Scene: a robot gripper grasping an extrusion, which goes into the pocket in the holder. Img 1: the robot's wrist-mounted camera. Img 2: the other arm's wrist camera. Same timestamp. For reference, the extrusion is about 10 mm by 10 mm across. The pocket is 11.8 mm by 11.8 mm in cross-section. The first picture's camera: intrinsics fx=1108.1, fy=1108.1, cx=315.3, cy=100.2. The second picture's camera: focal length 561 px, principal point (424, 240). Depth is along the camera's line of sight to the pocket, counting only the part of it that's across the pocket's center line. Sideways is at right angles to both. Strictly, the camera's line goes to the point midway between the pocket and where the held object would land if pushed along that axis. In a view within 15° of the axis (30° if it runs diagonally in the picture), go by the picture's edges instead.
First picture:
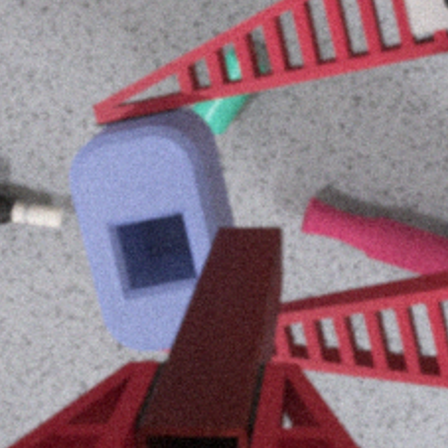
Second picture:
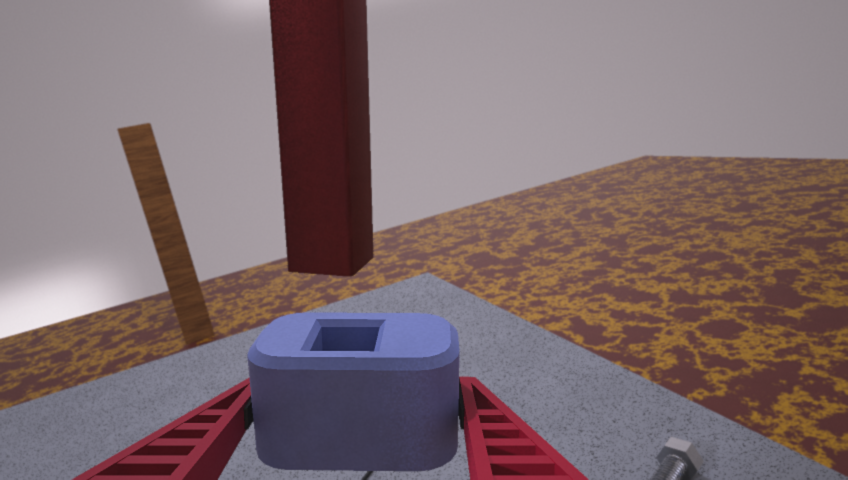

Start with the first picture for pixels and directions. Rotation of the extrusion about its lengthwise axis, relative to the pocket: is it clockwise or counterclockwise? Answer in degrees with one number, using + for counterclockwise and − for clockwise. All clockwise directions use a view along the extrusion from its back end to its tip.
-12
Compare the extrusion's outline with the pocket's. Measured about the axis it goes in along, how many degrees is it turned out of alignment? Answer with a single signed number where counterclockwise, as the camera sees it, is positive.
-12 degrees
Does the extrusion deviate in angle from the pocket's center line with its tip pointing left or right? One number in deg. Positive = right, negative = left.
0
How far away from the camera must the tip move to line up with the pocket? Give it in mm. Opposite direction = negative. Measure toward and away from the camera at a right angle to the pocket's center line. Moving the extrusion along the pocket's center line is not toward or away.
11.8
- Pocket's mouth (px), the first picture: (155, 253)
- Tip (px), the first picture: (250, 259)
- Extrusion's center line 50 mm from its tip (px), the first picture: (213, 400)
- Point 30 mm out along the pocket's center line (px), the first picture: (121, 316)
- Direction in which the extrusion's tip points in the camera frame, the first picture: [0.02, -0.16, 0.99]
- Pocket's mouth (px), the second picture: (345, 334)
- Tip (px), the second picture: (332, 263)
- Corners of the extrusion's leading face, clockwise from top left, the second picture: (286, 271), (315, 252), (374, 256), (352, 276)
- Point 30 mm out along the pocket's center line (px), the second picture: (338, 176)
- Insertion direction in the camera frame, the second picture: [0.00, 0.96, 0.26]
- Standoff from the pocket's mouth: 19.9 mm
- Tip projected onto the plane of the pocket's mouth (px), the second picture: (338, 383)
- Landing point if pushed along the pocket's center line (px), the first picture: (259, 223)
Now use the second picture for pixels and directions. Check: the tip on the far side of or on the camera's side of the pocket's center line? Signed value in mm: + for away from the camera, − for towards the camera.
-18.4
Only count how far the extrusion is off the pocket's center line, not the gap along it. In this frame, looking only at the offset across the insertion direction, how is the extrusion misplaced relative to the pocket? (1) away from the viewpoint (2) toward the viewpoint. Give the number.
2
